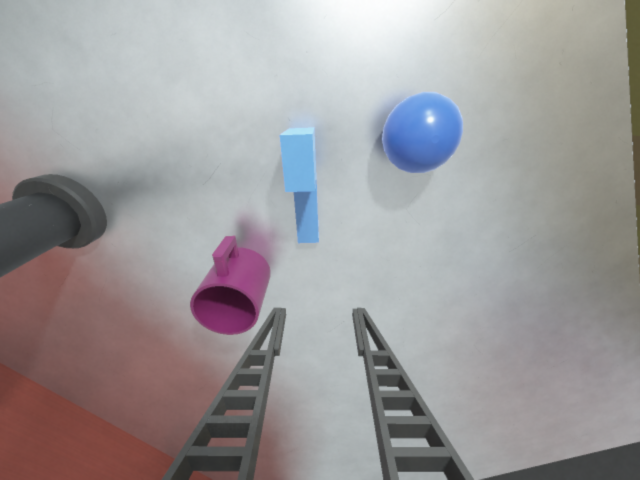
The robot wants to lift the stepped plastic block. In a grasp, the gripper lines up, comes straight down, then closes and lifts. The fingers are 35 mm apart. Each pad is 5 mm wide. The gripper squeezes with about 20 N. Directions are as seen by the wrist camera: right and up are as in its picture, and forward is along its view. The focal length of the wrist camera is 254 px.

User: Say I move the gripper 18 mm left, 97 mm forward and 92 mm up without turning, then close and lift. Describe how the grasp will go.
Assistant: It's held firmly, and lifts cleanly.

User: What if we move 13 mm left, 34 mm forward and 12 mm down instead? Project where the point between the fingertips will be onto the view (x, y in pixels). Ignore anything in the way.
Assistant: (299, 315)

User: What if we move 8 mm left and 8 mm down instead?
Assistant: (304, 325)
